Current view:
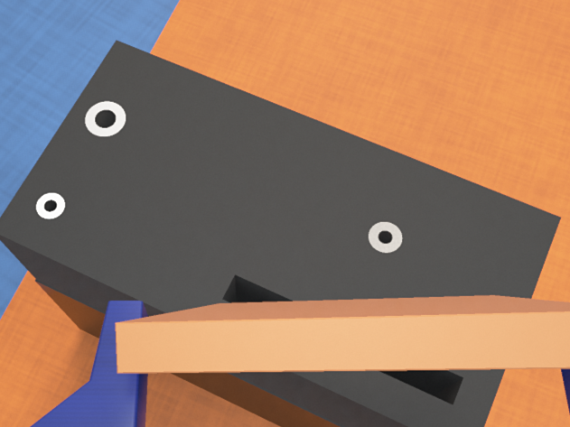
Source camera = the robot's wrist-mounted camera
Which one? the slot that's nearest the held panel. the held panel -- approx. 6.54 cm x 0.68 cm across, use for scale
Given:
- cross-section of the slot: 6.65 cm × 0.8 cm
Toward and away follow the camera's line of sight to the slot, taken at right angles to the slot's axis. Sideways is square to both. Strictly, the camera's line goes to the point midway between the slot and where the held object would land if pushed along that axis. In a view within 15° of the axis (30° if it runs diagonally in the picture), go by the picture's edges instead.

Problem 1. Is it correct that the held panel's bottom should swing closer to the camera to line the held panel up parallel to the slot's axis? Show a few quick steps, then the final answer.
Bottom at [351, 313]
50 mm back along its center line: [358, 328]
If it were straight, that would be at [398, 226]
The difference has a component of 101.2 px closer to the camera
At about 5.56 px/mm, that's 101.2 / 5.56 = 18.2 mm
Its tail end leans asin(18.2 / 50) = 21° that way, so its bottom points farther from the camera
So: yes
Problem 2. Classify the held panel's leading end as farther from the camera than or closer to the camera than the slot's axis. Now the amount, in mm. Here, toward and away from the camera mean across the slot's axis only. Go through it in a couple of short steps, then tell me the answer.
Bottom at [351, 313], slot at [339, 337]
Gap along the axis ≈ 17.0 mm
Pushed straight in, it lands at [341, 332]
Its miss has a component of 5.8 px farther from the camera
Scale that way ≈ 3.56 px/mm
Offset = 5.8 / 3.56 = 1.6 mm
So: farther, 1.6 mm
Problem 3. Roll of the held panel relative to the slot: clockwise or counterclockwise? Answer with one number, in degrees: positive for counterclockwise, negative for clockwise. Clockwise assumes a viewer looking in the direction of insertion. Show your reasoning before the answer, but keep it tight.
Across its bottom, its midline runs from [219, 316] to [493, 309]
Matched to the slot, that would run from [231, 259] to [480, 371]
So it's rolled about 26° counterclockwise
So: +26
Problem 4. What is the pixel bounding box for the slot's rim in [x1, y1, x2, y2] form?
[222, 274, 463, 405]
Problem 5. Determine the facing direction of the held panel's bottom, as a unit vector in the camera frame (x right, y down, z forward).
[0.17, -0.03, 0.98]
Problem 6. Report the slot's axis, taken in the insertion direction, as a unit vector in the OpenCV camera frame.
[0.03, 0.31, 0.95]
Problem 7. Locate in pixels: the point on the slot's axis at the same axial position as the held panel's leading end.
[349, 319]
